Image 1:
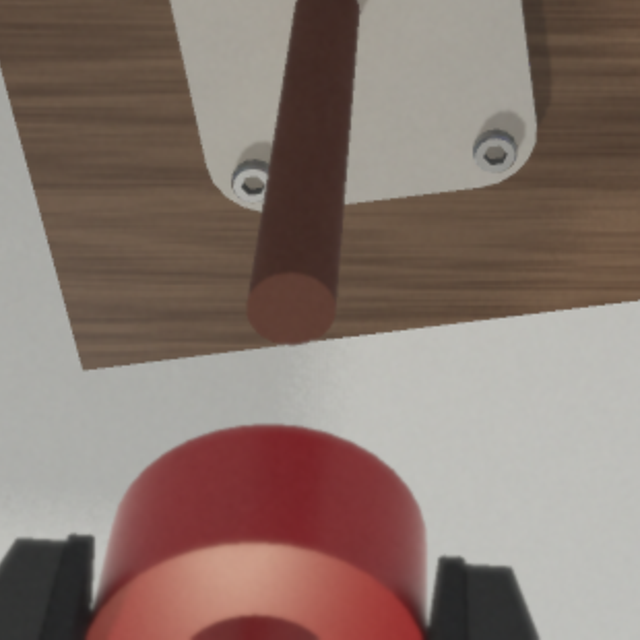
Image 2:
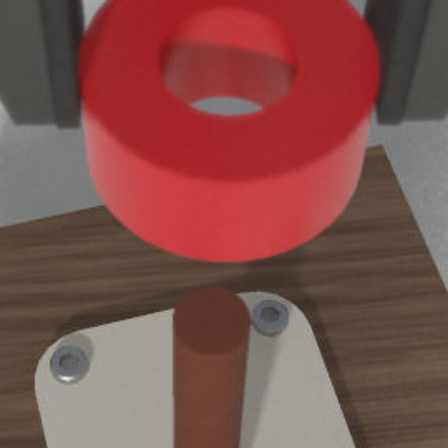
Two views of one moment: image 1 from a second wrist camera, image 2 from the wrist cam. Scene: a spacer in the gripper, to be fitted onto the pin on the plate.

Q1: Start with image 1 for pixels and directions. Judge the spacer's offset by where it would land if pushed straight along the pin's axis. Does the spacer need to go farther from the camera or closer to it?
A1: Farther from the camera, by 1 mm.
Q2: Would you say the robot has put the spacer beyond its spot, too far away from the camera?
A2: No
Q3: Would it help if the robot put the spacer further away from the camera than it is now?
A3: Yes
